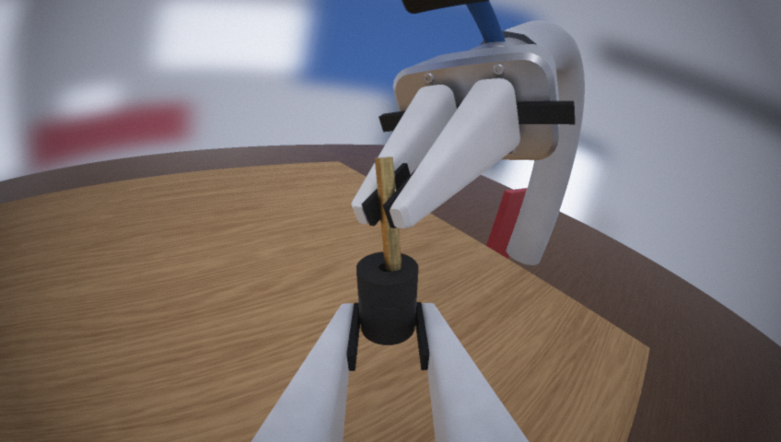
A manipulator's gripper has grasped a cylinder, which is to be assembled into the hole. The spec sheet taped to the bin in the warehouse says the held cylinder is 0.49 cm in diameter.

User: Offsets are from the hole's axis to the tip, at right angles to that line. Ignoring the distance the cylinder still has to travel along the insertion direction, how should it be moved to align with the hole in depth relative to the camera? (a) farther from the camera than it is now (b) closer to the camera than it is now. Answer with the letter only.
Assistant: a
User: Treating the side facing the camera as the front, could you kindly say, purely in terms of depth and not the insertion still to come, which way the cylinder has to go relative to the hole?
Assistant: Toward the back
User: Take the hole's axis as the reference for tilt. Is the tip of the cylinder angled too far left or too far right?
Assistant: Too far right
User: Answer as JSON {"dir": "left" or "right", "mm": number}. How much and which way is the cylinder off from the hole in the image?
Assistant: {"dir": "right", "mm": 2}
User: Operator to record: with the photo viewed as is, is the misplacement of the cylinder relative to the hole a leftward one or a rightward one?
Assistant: Rightward
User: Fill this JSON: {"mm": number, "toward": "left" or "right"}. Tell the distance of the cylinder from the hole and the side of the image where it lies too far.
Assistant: {"mm": 2, "toward": "right"}
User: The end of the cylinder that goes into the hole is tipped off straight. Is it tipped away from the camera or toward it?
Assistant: toward
